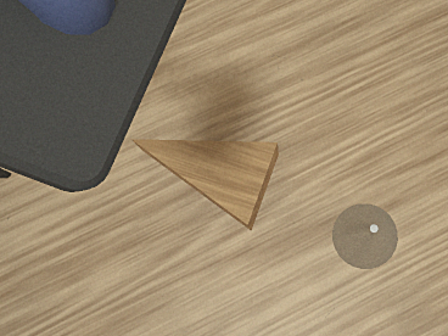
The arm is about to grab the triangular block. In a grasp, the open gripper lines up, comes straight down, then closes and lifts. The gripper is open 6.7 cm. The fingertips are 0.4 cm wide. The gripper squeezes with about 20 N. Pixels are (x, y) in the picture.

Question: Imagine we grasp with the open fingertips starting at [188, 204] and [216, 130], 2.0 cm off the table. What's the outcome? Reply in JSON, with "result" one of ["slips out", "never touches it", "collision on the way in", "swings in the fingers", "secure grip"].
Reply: {"result": "secure grip"}
